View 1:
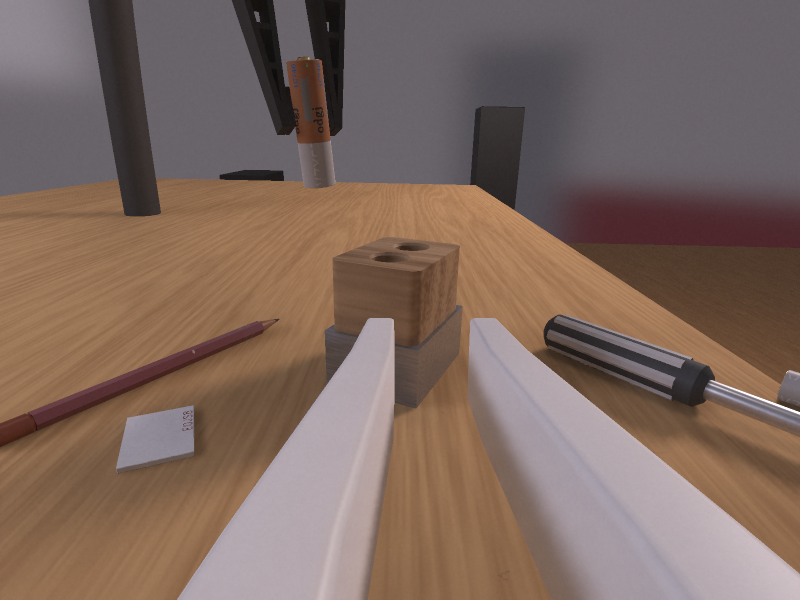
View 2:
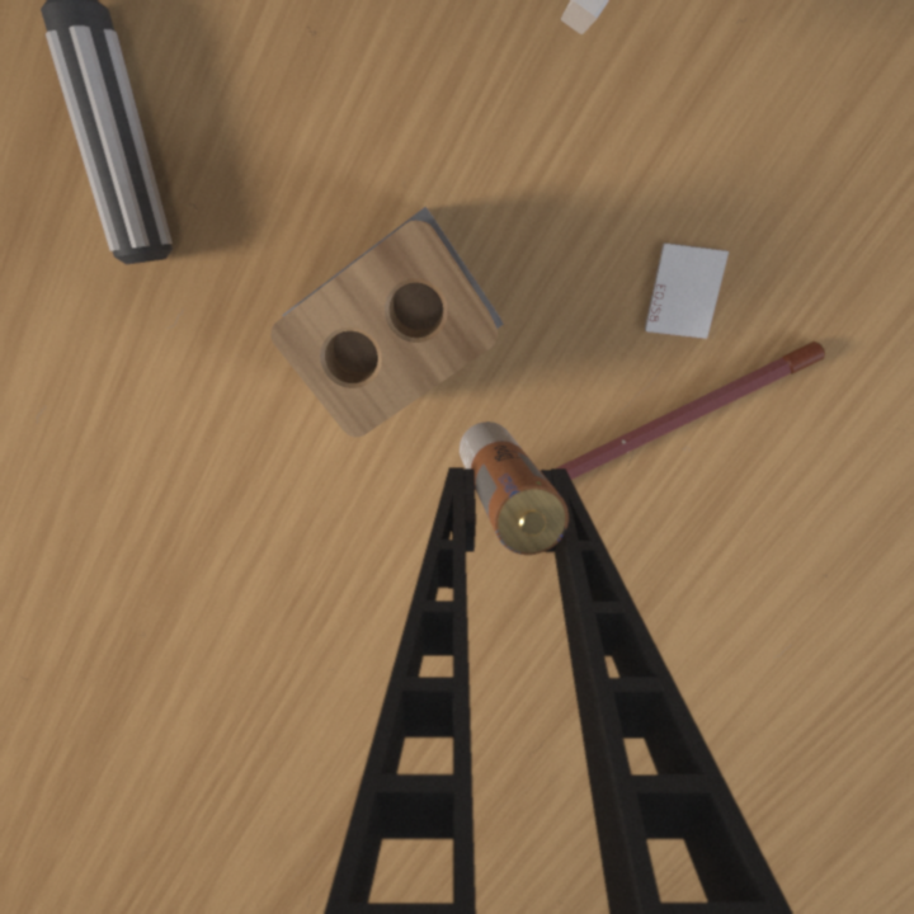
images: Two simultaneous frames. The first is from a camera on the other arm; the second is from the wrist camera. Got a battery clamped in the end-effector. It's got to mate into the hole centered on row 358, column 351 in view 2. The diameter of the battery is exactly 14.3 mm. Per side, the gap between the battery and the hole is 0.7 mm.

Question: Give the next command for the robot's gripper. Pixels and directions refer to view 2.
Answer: Swing the battery's back end 7 degrees left and 3 degrees down in the image, pivoting on its leading end. Move the battery 38 mm left and 18 mm up in the image. Then guide it straight in.
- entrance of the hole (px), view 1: (411, 246)
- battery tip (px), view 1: (319, 185)
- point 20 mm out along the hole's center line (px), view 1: (412, 204)
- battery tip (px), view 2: (486, 447)
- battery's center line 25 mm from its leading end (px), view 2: (505, 478)
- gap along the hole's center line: 28 mm
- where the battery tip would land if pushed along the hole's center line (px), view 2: (480, 417)
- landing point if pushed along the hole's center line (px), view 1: (322, 246)
